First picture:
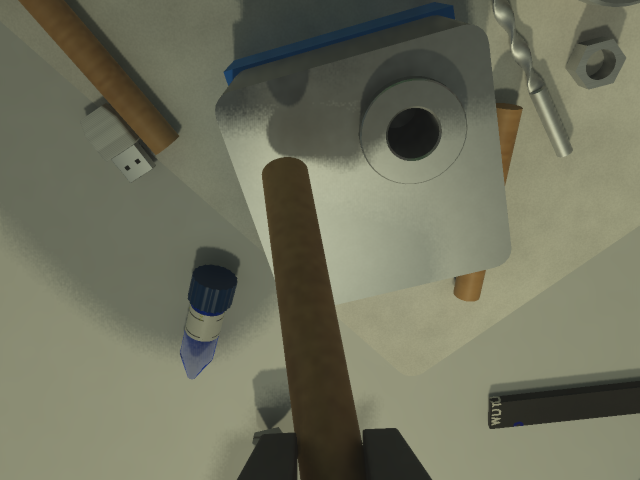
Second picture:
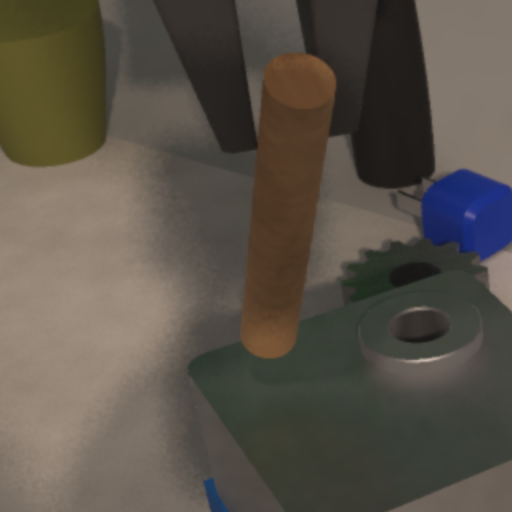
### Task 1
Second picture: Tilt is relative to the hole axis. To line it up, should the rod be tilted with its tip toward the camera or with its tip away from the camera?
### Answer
Tilt it 27° with its tip toward the camera.
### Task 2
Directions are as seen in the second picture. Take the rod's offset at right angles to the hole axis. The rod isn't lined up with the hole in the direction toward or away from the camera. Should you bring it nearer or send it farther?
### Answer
Farther
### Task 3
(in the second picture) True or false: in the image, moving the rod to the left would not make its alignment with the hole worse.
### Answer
False
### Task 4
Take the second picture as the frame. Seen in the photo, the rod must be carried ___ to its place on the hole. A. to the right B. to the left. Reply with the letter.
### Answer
A
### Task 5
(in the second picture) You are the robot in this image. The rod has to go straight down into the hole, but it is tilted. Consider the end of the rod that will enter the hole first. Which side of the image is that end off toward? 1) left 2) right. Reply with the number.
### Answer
1
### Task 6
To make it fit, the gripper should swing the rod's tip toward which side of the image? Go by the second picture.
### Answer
Right
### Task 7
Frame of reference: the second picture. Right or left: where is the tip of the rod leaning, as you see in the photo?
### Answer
left
